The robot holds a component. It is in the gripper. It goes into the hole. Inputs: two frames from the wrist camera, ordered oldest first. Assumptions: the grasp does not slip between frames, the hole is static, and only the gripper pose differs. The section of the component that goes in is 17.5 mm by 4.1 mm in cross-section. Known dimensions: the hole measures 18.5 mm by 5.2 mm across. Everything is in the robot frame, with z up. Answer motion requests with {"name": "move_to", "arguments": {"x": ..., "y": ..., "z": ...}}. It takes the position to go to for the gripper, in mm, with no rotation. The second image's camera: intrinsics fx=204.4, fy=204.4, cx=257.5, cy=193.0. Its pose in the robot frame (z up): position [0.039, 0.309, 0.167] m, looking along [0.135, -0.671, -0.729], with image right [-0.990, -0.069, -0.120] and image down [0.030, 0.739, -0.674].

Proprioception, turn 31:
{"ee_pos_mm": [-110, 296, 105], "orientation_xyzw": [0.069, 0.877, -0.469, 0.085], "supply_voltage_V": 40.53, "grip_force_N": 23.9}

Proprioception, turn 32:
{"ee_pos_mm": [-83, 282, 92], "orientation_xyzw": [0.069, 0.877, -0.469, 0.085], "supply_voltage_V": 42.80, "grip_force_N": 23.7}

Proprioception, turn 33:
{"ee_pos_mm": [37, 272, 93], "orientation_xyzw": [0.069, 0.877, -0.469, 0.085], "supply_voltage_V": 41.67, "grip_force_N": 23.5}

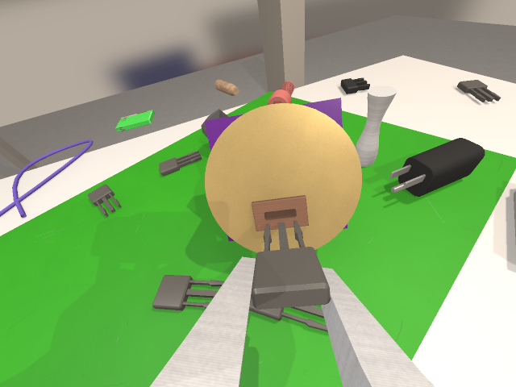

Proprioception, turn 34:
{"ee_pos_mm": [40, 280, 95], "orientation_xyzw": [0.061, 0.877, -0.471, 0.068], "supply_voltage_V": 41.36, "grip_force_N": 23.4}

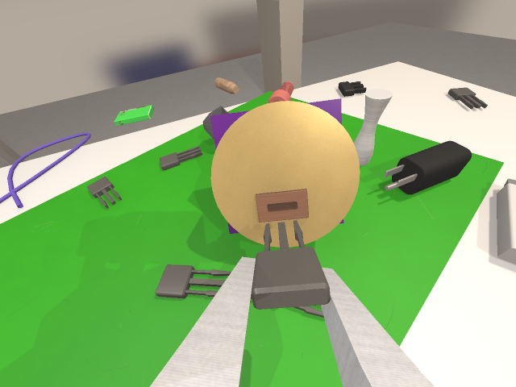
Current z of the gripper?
95
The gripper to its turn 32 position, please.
{"name": "move_to", "arguments": {"x": -83, "y": 282, "z": 92}}
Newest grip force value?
23.4 N
